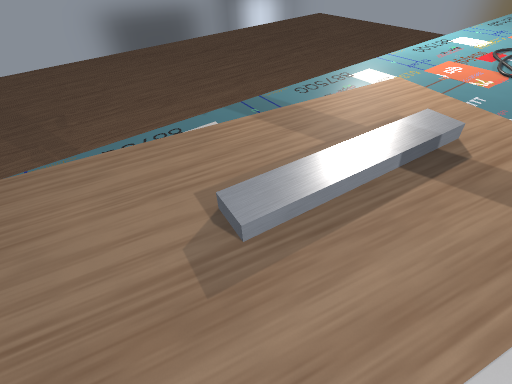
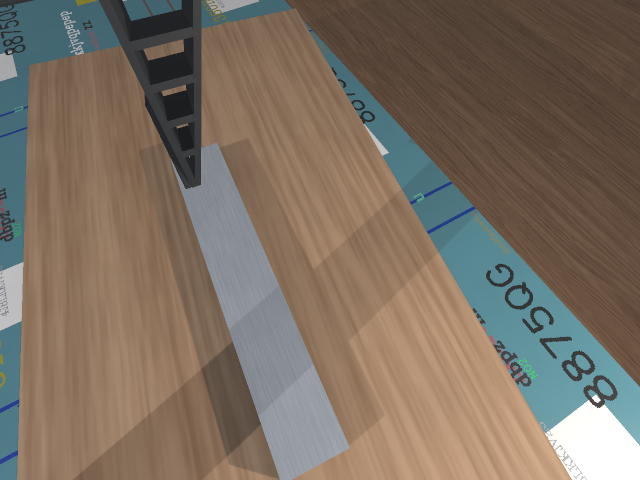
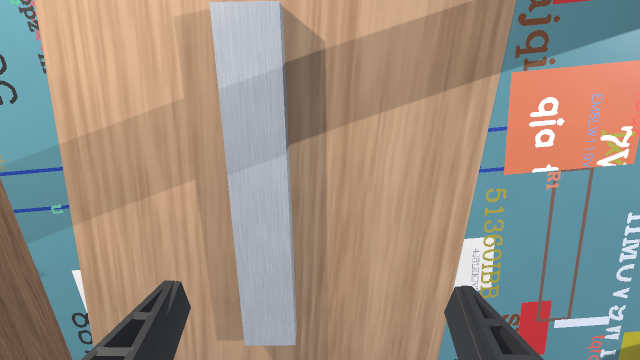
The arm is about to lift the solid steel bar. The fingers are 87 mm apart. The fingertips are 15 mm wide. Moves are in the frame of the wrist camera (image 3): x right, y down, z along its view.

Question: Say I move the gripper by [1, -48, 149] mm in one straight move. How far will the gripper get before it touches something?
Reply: About 135 mm

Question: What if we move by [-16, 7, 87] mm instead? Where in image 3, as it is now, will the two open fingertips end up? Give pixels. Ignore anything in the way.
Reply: [216, 255] and [365, 258]

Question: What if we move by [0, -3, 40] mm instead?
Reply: [221, 257] and [414, 261]
